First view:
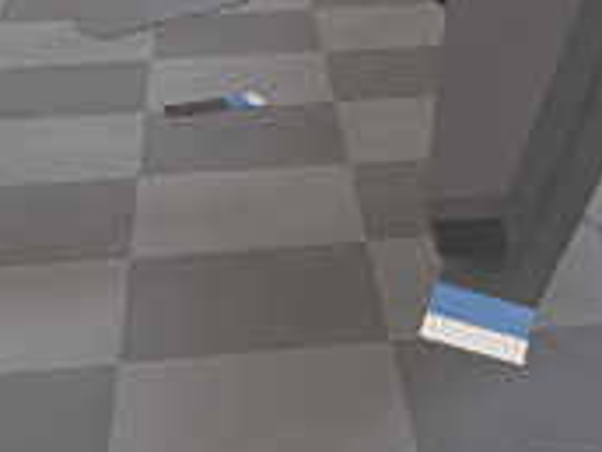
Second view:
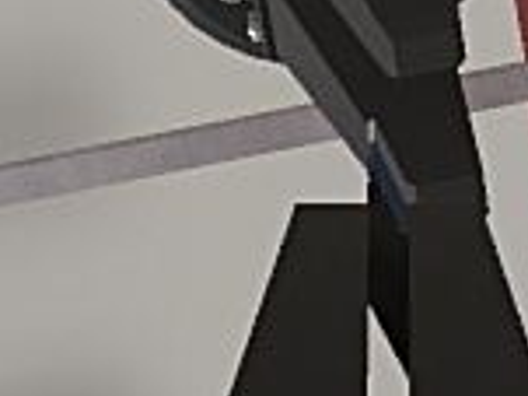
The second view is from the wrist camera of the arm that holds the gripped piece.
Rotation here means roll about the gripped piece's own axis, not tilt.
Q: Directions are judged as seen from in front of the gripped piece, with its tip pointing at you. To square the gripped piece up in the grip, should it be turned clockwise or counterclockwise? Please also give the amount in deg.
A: counterclockwise, 24°
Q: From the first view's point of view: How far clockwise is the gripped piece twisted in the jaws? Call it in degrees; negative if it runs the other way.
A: 24
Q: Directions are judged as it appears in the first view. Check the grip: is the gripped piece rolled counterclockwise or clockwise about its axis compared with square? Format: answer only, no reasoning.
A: clockwise
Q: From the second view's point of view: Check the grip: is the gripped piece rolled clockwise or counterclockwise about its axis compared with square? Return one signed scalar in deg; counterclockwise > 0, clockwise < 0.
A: 24
